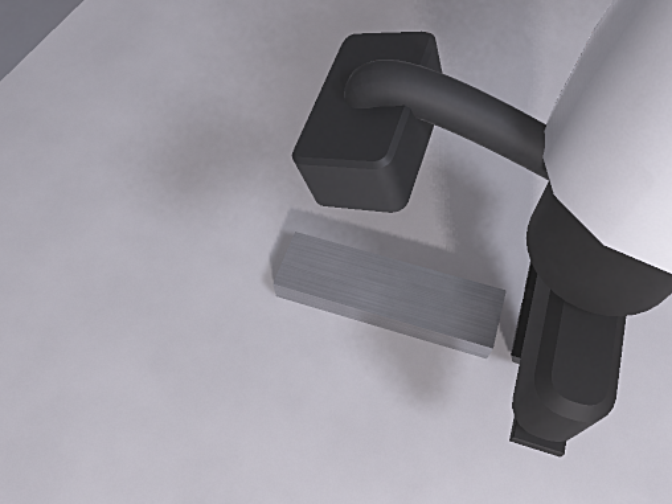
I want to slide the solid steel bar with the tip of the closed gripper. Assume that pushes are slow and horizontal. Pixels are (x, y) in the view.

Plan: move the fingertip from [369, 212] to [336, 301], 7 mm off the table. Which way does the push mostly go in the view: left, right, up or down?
down

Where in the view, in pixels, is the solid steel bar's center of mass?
[388, 293]

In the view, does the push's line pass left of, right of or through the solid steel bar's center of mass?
Left of it

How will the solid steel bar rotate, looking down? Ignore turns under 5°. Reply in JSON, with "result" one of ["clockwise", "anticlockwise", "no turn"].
{"result": "anticlockwise"}
